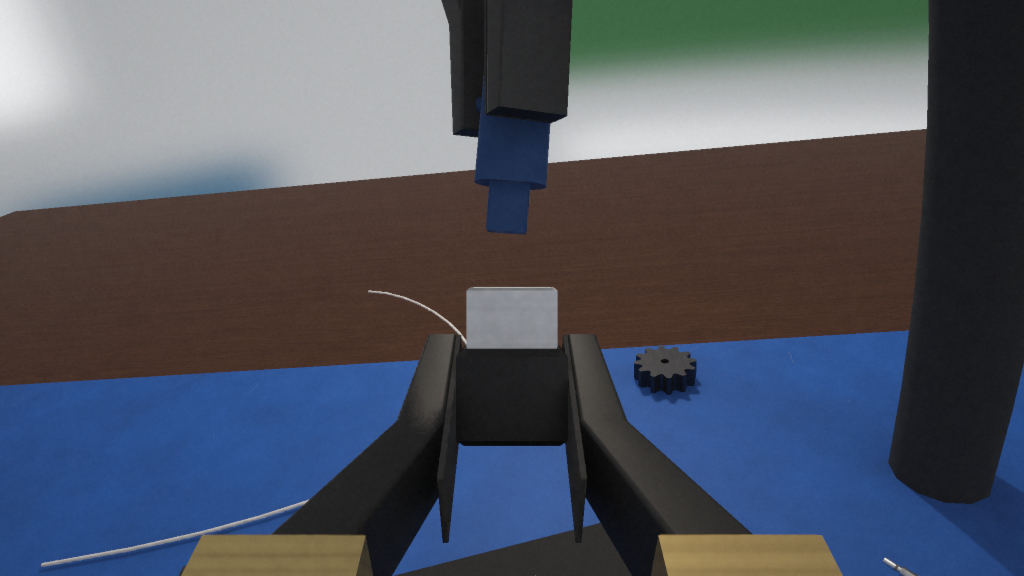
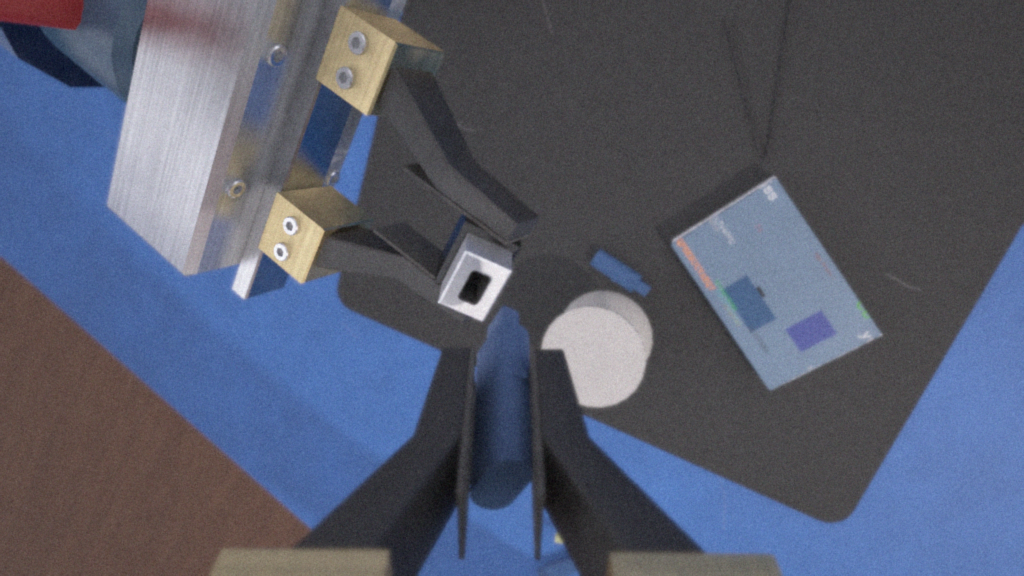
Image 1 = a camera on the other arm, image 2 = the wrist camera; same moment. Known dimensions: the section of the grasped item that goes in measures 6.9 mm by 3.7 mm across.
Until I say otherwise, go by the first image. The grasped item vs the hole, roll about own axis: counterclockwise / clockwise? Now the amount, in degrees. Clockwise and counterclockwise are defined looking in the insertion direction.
2° clockwise
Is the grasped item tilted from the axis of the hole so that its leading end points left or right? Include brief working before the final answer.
Leading end at (506, 232)
10 mm back along its center line: (510, 174)
If it were straight, that would be at (506, 173)
The difference has a component of 4.6 px right
At about 5.86 px/mm, that's 4.6 / 5.86 = 0.8 mm
Its tail end leans asin(0.8 / 10) = 5° that way, so its leading end points left
Answer: Left
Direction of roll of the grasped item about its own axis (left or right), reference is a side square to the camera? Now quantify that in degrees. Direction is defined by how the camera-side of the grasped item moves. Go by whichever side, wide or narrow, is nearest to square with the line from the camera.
3° left
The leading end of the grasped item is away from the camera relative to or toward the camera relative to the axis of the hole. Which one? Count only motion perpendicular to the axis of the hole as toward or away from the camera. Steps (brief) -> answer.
The first image: leading end at (506, 232), hole at (511, 287)
The second image: leading end at (502, 320), hole at (474, 288)
Let g be the gap along the axis, d the offset away from the first image's camera, and s the offset to the right in the first image
s ≈ -0.9 mm
In the first image it looks 9.4 mm out along the axis: 1.0 g + 0.01 d = 9.4
In the second image it looks 6.2 mm across the axis (right is positive): 0.94 d - 0.34 s = 6.2
Solving: g = 9.3 mm, d = 6.3 mm
Answer: Away
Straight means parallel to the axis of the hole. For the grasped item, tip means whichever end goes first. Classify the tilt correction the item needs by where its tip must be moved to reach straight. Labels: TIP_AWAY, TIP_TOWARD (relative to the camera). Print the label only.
TIP_AWAY
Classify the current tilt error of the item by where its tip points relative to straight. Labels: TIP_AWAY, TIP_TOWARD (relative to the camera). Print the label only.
TIP_TOWARD
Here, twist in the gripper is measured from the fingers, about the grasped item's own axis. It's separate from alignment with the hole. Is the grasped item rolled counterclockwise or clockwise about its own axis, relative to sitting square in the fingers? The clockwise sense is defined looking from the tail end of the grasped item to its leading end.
Clockwise
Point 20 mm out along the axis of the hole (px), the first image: (511, 162)
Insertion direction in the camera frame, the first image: [0.00, 1.00, 0.01]
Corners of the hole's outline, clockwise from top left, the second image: (473, 270), (490, 278), (475, 304), (458, 297)
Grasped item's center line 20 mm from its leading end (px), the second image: (502, 392)
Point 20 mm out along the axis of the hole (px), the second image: (468, 342)
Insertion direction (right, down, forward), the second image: [0.00, -0.49, 0.87]
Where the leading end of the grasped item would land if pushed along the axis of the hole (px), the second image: (503, 296)
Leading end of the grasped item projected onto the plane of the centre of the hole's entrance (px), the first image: (506, 287)
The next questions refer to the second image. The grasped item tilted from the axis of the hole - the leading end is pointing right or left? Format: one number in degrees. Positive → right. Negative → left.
-1
